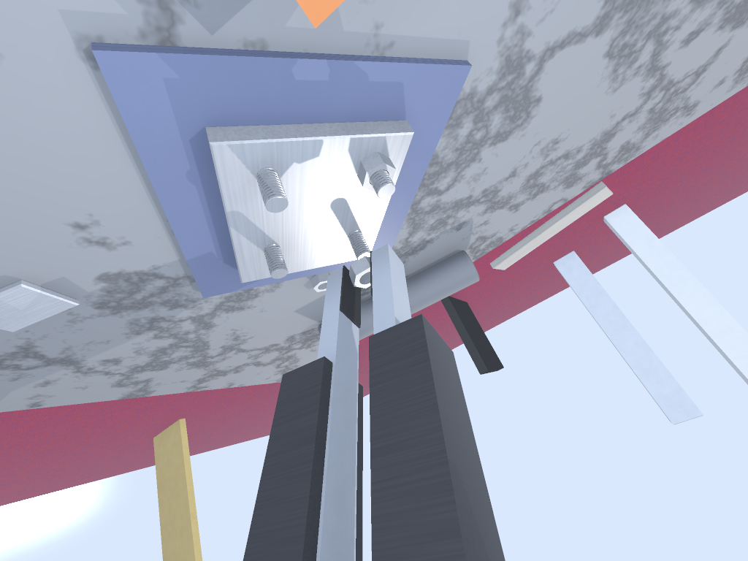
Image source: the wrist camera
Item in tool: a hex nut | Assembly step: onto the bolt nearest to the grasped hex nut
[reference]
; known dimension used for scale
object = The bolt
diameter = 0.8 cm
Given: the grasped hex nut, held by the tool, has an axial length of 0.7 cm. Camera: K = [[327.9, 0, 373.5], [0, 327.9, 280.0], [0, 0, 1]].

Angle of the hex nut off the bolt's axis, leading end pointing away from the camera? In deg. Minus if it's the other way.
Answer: 8
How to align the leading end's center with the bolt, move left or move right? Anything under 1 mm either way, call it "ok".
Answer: right
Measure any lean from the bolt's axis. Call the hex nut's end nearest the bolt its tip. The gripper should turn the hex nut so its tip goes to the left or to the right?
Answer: So the tip goes to the right.
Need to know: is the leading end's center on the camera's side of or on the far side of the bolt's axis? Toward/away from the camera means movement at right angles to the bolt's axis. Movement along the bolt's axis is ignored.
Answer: camera's side
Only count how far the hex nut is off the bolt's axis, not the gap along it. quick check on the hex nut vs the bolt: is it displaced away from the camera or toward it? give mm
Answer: toward the camera, 11.0 mm
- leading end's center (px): [362, 266]
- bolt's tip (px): [364, 257]
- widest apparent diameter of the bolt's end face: 15 px
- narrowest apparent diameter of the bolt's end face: 8 px
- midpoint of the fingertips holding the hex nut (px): [365, 267]
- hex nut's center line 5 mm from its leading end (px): [366, 275]
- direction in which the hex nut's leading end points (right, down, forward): [-0.40, -0.74, 0.54]
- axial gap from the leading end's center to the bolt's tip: 10.4 mm
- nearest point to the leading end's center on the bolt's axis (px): [372, 274]
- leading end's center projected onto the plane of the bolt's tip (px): [354, 248]
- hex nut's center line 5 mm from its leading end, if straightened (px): [366, 276]
